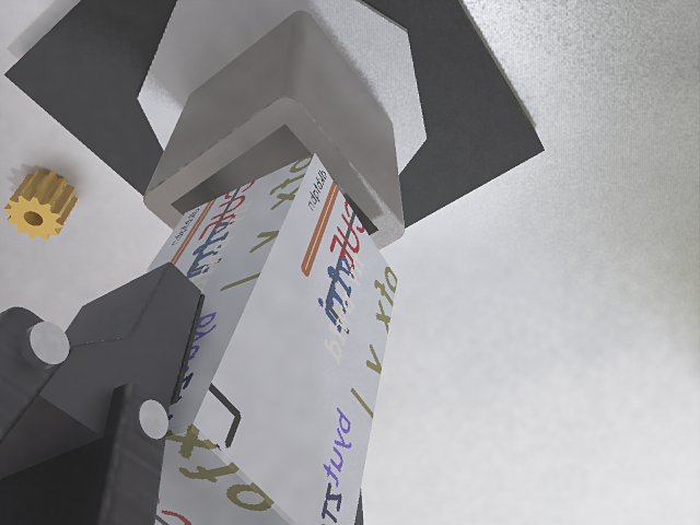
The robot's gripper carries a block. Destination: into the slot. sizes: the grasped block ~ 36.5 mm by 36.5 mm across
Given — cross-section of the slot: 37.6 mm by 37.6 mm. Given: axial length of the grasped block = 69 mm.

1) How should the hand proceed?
Swing the block's back end 10 deg to the right, pivoting on its tip. Twist it 5 deg anticlockwise, as seen from its back end. Move the block 4.7 mm to the left and 3.8 mm away from the viewer. Then guide it straight in.
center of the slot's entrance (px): x=276, y=217
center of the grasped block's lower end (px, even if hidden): x=292, y=244
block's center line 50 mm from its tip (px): x=220, y=419
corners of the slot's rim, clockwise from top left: x=170, y=204, x=285, y=123, x=379, y=230, x=269, y=292
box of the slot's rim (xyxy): [170, 123, 379, 292]
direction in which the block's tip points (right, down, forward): [0.17, -0.62, 0.77]
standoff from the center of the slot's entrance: 14.8 mm
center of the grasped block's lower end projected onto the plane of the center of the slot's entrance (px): x=296, y=207
